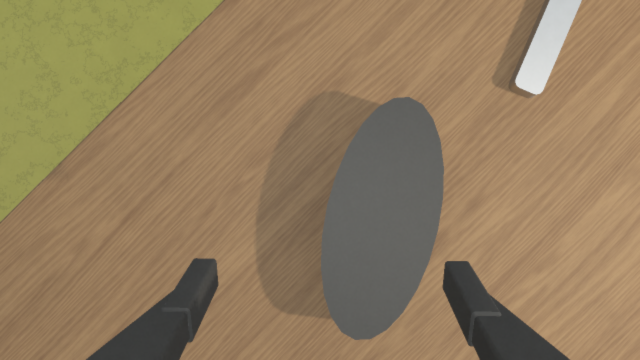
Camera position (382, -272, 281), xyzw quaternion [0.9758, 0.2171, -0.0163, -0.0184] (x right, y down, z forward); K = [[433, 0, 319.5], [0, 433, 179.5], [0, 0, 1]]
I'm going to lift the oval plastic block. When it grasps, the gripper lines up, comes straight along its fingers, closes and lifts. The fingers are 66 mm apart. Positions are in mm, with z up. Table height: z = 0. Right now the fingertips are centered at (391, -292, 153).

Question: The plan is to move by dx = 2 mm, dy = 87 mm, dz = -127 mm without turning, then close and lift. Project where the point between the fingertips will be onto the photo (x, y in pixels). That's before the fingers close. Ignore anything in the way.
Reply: (395, 104)

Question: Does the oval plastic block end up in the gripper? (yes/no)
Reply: no

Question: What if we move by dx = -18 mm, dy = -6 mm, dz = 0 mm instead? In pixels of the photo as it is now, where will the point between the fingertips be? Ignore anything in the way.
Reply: (265, 267)
